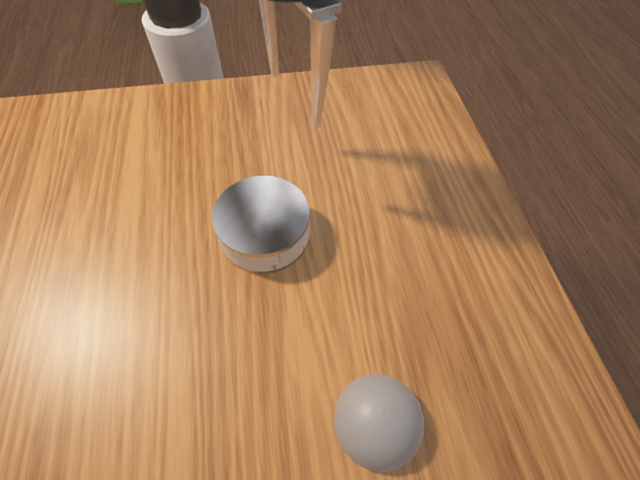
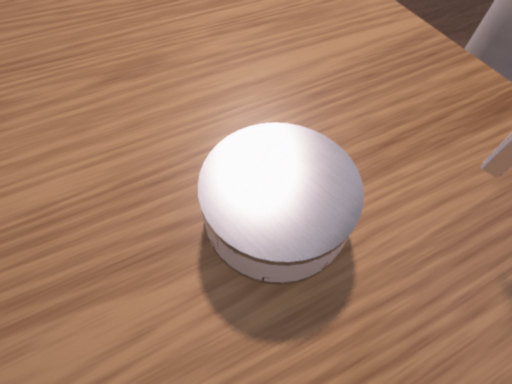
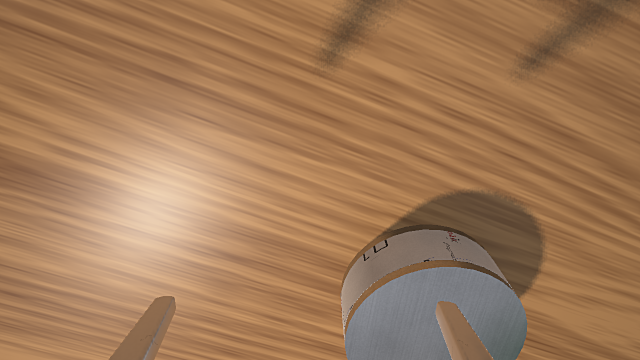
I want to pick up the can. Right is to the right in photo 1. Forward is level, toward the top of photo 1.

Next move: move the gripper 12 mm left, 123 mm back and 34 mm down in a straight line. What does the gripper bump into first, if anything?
Nothing
